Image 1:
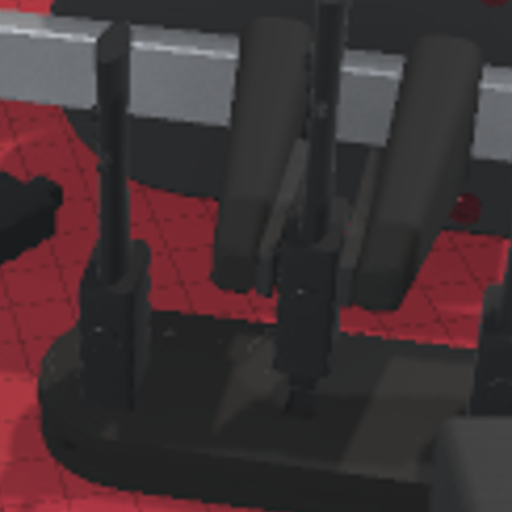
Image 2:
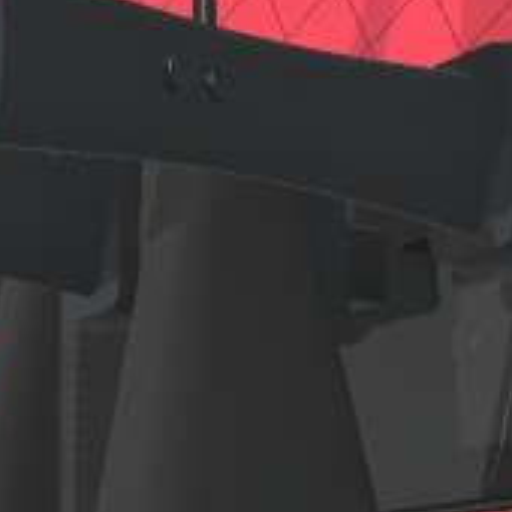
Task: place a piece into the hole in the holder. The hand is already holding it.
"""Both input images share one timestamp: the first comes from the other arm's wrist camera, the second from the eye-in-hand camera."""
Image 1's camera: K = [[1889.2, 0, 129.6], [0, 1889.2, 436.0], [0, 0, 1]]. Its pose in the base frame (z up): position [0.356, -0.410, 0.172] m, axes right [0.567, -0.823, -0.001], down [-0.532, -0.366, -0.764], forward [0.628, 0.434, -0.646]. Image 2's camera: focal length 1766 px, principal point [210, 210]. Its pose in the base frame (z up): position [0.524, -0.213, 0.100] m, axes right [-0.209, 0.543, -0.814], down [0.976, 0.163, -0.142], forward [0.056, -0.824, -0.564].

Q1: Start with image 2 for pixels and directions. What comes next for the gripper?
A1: It's lined up and straight, so push it straight in.

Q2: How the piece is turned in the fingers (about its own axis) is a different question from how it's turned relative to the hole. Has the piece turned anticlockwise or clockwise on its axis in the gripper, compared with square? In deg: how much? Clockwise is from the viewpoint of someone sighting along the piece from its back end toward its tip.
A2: anticlockwise, 2°
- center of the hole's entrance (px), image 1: [301, 404]
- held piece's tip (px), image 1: [304, 376]
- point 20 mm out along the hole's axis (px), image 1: [310, 285]
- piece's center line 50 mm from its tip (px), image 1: [329, 44]
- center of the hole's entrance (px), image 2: [418, 277]
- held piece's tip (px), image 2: [371, 270]
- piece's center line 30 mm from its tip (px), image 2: [26, 214]
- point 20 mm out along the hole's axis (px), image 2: [208, 243]
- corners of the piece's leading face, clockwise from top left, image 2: [351, 239], [387, 227], [391, 302], [354, 312]
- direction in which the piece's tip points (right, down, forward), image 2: [0.81, 0.14, 0.56]
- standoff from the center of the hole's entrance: 4.8 mm
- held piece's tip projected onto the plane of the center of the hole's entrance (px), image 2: [418, 277]
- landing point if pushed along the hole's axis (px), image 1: [302, 404]
